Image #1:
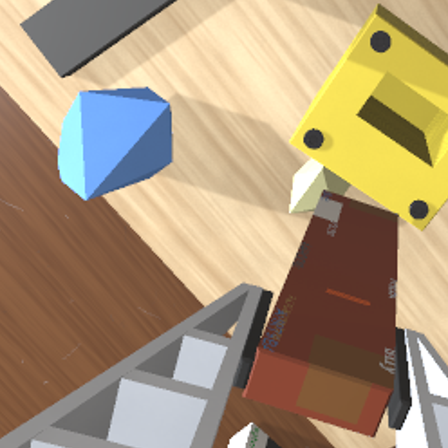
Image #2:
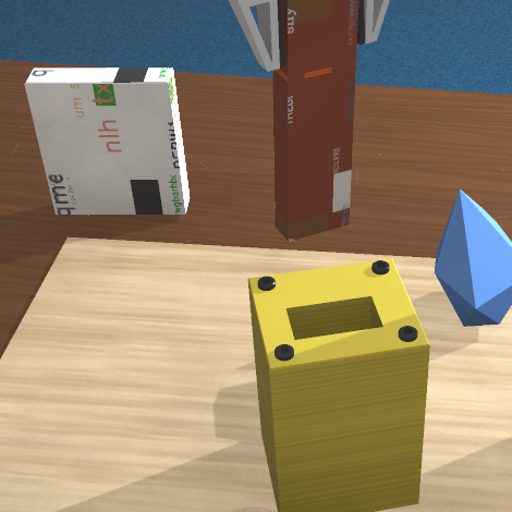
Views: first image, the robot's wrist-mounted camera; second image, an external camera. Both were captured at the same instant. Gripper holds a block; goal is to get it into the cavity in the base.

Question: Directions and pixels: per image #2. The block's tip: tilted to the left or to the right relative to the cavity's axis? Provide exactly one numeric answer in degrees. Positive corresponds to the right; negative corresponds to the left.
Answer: -2.2

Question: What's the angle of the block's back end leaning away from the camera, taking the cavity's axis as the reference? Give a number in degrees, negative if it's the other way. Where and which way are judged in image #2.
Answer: 0.5

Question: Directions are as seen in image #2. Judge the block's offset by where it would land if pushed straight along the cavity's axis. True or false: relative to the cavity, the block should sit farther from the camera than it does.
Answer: False

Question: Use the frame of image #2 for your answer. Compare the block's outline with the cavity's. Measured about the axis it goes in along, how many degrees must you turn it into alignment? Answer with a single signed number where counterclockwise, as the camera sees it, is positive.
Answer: -16.7 degrees

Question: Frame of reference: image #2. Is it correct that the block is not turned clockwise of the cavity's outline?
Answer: Yes

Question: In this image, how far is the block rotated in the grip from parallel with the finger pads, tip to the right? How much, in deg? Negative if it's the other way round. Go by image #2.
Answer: -3.9
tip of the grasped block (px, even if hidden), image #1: (355, 216)
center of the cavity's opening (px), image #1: (410, 120)
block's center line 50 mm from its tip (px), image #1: (337, 300)
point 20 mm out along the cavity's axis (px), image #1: (414, 137)
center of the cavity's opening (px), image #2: (334, 317)
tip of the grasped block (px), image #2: (312, 226)
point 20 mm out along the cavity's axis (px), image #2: (333, 266)
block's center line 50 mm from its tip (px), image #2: (314, 84)
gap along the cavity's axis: 15.3 mm
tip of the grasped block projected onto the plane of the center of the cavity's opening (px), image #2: (313, 264)
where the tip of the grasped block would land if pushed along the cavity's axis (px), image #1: (358, 198)

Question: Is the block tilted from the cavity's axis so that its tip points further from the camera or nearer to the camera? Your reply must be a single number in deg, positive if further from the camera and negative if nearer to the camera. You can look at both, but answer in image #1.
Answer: 1.2

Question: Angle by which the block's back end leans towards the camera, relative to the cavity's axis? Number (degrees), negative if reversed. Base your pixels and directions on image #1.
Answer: 1.2
